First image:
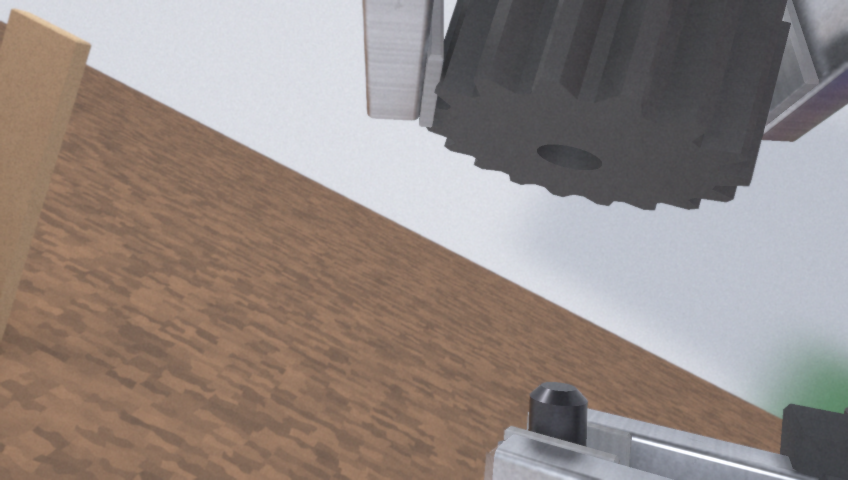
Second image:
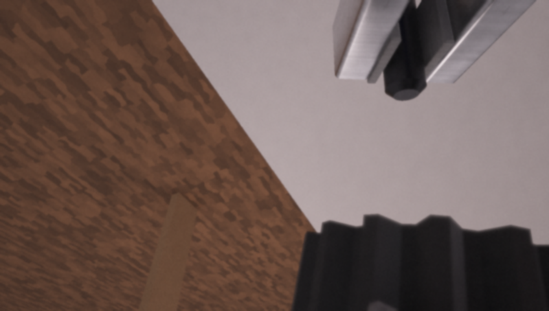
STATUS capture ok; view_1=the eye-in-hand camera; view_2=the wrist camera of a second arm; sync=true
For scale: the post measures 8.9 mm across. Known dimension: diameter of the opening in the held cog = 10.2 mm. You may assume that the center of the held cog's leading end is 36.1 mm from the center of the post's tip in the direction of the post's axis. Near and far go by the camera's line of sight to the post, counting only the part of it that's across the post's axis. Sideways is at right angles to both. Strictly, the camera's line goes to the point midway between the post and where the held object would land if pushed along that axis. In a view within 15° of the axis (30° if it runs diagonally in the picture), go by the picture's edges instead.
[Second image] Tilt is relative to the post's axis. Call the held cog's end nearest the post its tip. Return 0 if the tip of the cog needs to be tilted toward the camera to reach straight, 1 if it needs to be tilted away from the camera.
0
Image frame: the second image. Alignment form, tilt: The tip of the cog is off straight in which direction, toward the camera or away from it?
The tip is off straight by 15° away from the camera.
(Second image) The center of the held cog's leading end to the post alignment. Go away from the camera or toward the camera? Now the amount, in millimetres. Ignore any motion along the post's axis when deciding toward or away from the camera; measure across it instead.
0 mm
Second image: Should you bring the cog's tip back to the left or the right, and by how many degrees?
The left, 6°
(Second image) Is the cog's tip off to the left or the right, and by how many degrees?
The right, 6°
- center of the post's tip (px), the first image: [558, 386]
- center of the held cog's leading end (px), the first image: [568, 157]
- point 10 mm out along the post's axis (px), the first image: [560, 322]
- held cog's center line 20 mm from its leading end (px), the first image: [602, 42]
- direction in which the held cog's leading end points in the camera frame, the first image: [-0.31, 0.95, -0.10]
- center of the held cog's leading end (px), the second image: [432, 265]
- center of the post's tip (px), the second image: [406, 95]
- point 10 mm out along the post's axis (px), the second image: [410, 136]
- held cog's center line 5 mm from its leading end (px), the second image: [433, 293]
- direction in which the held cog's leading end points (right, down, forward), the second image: [0.23, -0.84, 0.48]
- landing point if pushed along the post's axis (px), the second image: [412, 93]
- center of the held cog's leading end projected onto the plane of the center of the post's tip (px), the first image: [561, 388]
